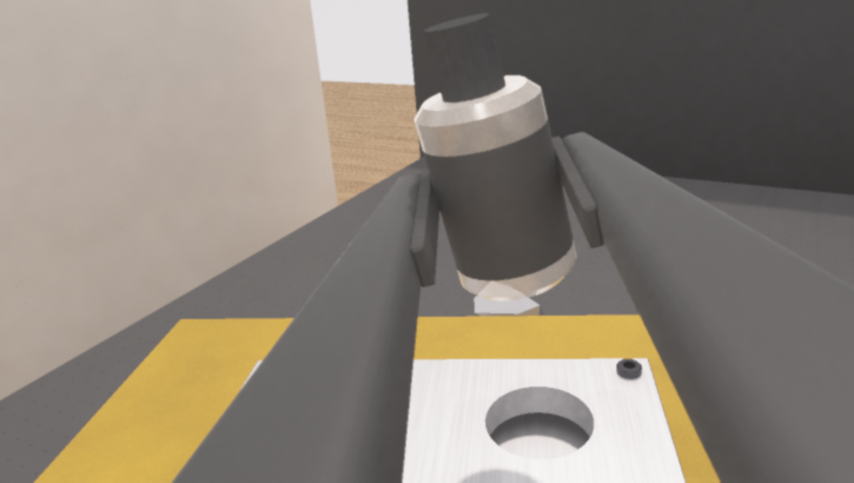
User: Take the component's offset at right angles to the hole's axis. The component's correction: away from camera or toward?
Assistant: Away from the camera.
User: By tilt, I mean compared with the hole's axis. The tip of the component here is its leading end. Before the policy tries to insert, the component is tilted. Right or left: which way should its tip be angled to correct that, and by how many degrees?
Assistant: Left, 11 degrees
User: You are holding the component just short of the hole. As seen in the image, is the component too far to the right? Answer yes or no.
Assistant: No
